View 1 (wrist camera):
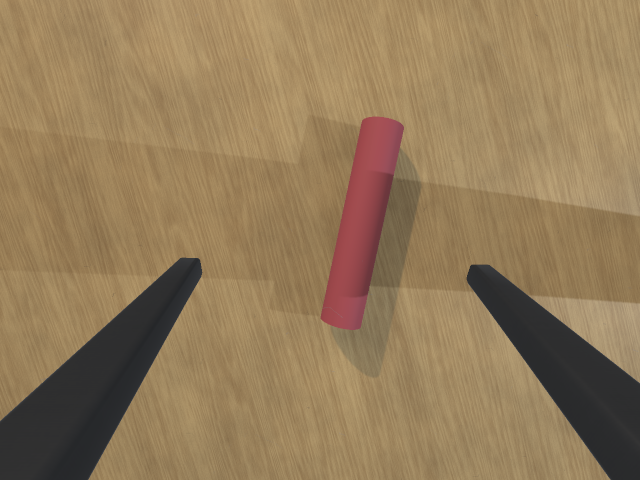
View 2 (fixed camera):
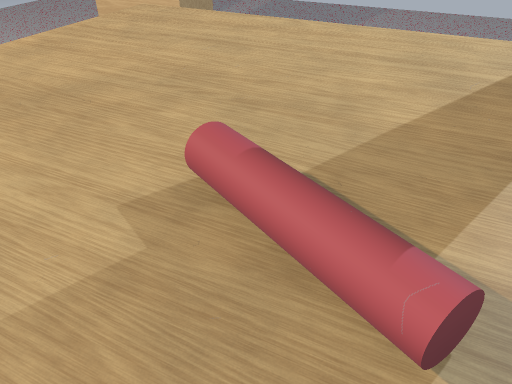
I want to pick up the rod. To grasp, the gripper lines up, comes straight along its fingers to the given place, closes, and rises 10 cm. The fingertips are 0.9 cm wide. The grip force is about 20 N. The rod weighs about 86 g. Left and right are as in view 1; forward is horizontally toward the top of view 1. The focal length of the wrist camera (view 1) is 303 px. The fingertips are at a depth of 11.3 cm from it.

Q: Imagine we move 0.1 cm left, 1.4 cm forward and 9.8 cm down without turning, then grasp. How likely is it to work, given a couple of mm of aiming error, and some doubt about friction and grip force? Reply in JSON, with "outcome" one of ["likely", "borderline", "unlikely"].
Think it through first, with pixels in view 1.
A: Open fingertips: (250, 225) and (394, 229)
Their height above the table: 1.7 cm
Way in: clear.
The fingers overlap it by 1.5 cm from their tips.
Width at the pads: 3.0 cm
Once gripped, the pads press on it about 15° from head-on.
Weight: about 86 g
Center of mass: (361, 225)
The pads can hold that.
Answer: {"outcome": "likely"}
